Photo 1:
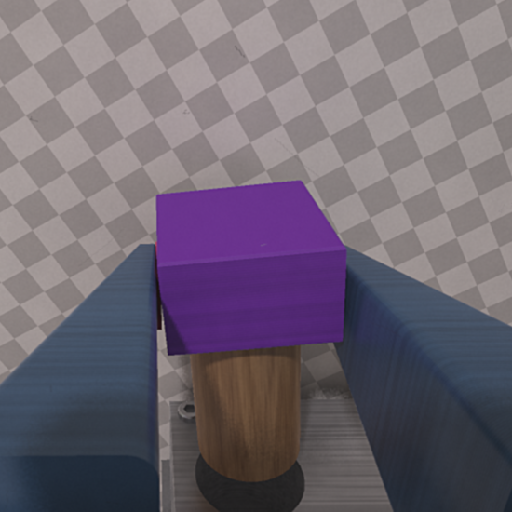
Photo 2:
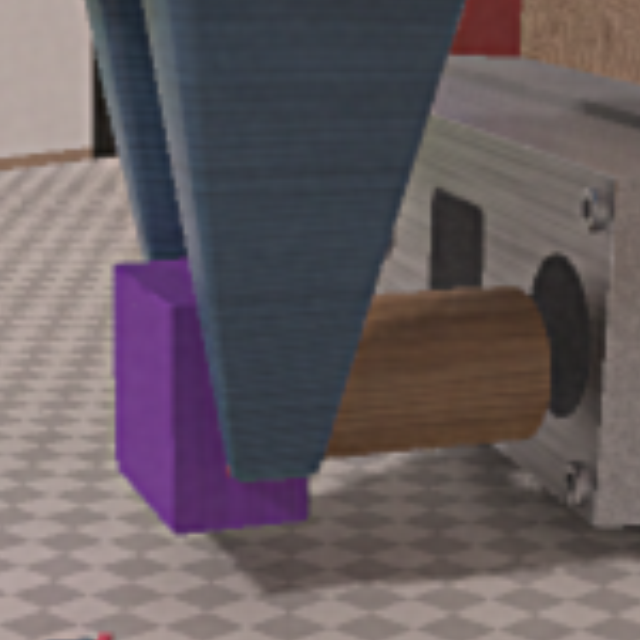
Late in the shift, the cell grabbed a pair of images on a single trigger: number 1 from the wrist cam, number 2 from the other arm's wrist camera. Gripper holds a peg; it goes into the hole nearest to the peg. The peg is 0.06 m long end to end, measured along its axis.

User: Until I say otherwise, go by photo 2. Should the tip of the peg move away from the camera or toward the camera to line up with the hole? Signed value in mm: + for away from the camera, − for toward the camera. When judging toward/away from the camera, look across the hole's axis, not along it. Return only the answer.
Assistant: -1.1
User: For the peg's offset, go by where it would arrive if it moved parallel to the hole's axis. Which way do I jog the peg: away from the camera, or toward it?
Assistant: toward
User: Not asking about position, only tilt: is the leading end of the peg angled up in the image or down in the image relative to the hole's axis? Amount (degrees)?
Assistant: 1.6° up
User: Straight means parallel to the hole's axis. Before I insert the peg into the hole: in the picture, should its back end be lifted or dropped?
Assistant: Lifted
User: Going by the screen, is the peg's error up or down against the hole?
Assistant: The error is down on the screen.
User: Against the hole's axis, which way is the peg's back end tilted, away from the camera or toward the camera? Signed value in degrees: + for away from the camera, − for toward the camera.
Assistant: -4.6
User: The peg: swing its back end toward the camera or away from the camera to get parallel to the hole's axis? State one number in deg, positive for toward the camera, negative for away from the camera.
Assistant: -4.6
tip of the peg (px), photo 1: [248, 440]
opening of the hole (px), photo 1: [249, 474]
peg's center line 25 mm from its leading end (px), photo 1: [244, 358]
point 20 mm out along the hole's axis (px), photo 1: [254, 412]
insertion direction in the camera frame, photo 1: [0.03, 0.89, 0.45]
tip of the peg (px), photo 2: [515, 363]
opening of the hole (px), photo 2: [557, 335]
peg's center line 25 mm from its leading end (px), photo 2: [367, 374]
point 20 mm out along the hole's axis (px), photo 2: [437, 340]
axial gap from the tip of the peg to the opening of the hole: 6.8 mm
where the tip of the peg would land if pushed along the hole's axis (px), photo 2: [556, 361]
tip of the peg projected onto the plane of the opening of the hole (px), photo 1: [246, 460]
